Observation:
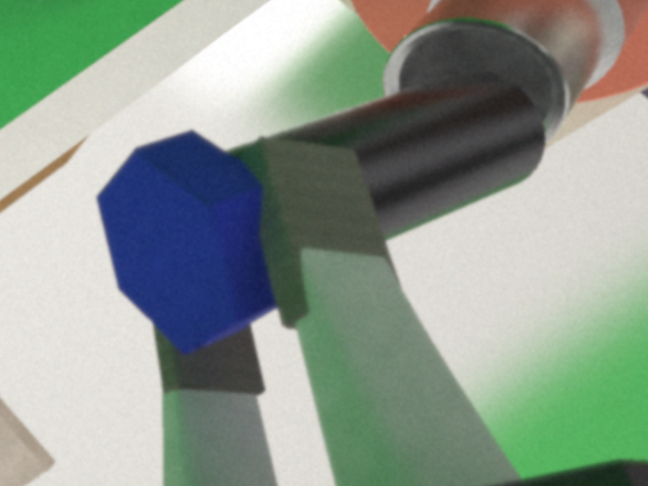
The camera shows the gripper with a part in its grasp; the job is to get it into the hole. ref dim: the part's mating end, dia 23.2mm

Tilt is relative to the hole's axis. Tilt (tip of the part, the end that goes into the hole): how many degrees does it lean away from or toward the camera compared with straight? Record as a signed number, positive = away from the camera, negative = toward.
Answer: 2°
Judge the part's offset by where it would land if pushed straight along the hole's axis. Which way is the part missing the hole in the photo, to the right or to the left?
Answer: It's missing it to the right.
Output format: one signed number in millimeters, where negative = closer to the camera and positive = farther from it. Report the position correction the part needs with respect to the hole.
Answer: -1.1
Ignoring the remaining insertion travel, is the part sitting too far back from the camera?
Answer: Yes.
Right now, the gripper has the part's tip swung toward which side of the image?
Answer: Right
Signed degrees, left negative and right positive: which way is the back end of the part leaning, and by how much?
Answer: -19°
